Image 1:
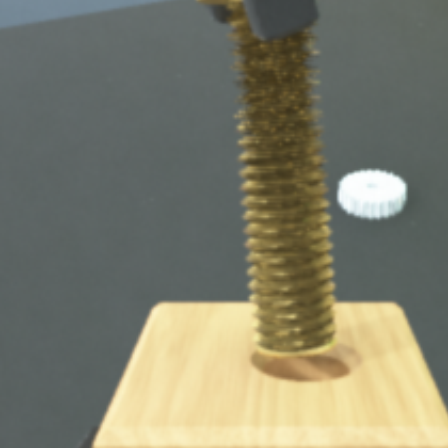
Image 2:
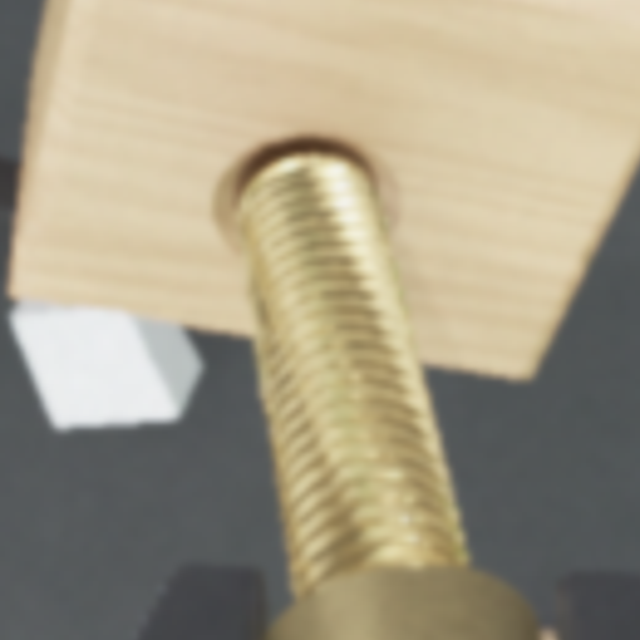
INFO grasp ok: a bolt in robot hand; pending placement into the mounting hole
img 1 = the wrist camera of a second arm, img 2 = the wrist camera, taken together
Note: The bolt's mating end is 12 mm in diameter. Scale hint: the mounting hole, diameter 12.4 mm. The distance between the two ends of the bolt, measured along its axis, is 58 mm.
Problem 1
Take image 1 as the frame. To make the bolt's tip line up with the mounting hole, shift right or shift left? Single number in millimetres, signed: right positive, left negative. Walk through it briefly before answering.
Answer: Tip at [296, 346], mounting hole at [306, 358]
Gap along the axis ≈ 2.1 mm
Pushed straight in, it lands at [296, 359]
Its miss has a component of 10.4 px left
Scale that way ≈ 7.1 px/mm
Offset = 10.4 / 7.1 = 1.5 mm
=> 1.5

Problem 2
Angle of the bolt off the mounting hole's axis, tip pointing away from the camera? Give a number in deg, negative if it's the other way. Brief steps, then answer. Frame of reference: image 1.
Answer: If it were straight, the bolt would be seen about 68° from end-on
It's seen about 72° from end-on
Its rear end leans 72 - 68 = 4° farther from the camera, so its tip points closer to the camera
=> -4

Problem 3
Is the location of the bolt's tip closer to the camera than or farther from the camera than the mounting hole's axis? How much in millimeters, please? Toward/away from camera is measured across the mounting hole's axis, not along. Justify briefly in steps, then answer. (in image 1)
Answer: Image 1: tip at [296, 346], mounting hole at [306, 358]
Image 2: tip at [308, 210], mounting hole at [307, 207]
Let g be the gap along the axis, d the offset away from image 1's camera, and s the offset to the right in image 1
s ≈ -1.5 mm
In image 1 it looks 1.8 mm out along the axis: 0.92 g + 0.39 d = 1.8
In image 2 it looks 0.1 mm across the axis (right is positive): 0.95 d - 0.32 s = 0.1
Solving: g = 2.1 mm, d = -0.4 mm
=> closer, 0.4 mm

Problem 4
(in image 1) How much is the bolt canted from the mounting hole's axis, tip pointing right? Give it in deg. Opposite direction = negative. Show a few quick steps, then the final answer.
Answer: Tip at [296, 346]
30 mm back along its center line: [279, 127]
If it were straight, that would be at [297, 128]
The difference has a component of 18.3 px left
At about 7.72 px/mm, that's 18.3 / 7.72 = 2.4 mm
Its rear end leans asin(2.4 / 30) = 5° that way, so its tip points right
=> 5

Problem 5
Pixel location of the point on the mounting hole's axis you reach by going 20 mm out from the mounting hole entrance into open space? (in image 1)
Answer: [308, 220]

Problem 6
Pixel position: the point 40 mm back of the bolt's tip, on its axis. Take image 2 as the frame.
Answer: [382, 583]

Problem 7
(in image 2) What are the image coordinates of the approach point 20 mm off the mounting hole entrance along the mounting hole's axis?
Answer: [316, 383]

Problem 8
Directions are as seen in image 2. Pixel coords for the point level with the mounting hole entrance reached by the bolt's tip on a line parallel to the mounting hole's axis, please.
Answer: [307, 193]

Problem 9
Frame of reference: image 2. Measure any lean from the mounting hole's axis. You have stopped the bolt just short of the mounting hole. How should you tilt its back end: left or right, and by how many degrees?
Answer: Left, 5°

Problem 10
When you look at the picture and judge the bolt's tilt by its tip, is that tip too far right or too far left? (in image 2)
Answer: The tip is too far left.
